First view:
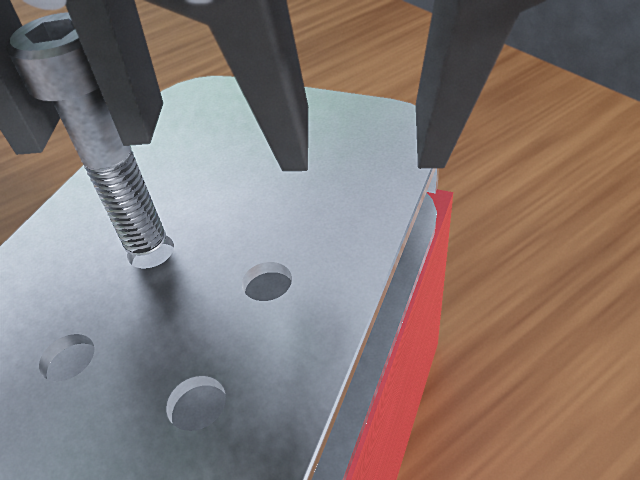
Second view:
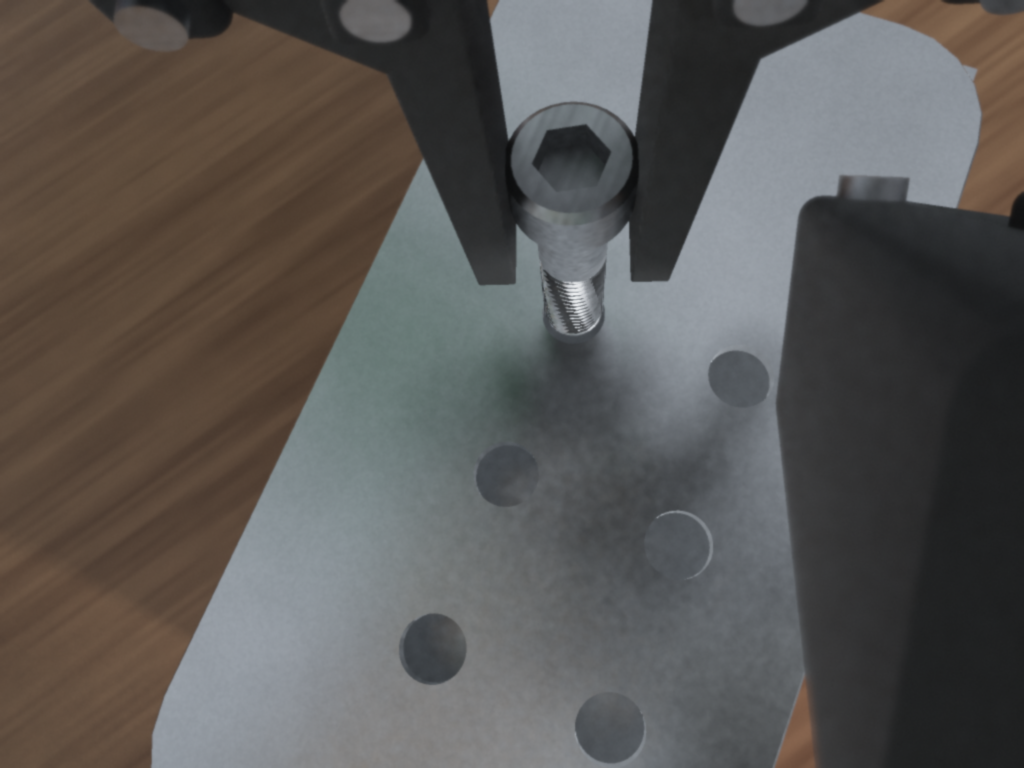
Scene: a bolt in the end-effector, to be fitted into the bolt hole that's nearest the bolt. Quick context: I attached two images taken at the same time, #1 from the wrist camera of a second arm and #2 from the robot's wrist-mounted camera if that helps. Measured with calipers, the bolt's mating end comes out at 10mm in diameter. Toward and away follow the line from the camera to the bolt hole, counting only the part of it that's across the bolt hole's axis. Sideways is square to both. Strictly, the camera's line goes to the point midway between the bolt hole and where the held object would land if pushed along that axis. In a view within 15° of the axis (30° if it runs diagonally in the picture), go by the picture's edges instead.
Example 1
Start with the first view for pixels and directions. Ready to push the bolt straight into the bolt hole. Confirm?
Yes. It's lined up and straight, so guide it straight in.
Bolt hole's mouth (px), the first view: (150, 250)
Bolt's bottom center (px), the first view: (145, 241)
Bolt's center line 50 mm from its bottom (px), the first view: (53, 34)
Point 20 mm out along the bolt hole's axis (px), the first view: (121, 185)
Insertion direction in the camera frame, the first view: [0.09, 0.69, 0.72]
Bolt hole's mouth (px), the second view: (573, 313)
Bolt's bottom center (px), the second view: (573, 309)
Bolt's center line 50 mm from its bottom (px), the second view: (571, 160)
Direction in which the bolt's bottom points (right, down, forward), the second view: [0.08, 0.25, 0.97]
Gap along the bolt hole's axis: 0.37 cm
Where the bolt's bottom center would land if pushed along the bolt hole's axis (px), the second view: (573, 316)
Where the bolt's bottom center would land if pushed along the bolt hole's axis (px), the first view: (150, 252)
